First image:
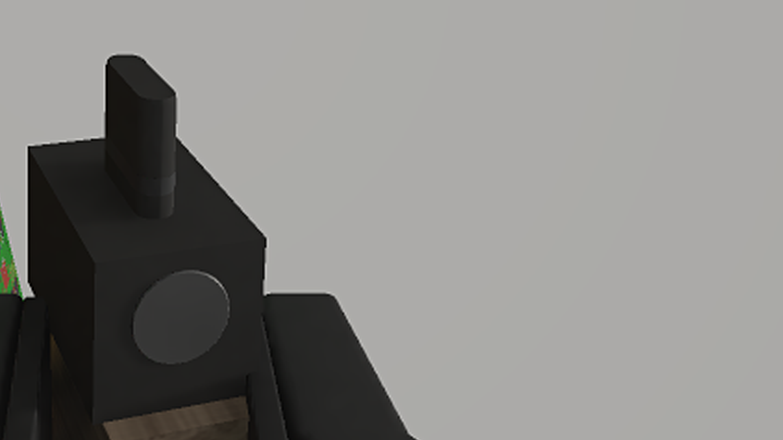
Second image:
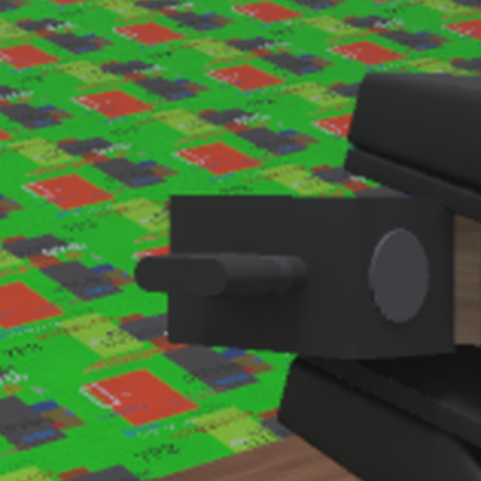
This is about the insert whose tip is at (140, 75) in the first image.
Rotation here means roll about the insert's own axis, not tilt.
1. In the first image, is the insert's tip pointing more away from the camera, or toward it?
Toward
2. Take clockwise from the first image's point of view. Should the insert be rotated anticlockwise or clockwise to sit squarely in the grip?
Clockwise
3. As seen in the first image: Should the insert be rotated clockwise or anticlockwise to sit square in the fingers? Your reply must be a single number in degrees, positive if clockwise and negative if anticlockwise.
18
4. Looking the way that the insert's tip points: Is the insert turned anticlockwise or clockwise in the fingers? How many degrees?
Clockwise, 18°
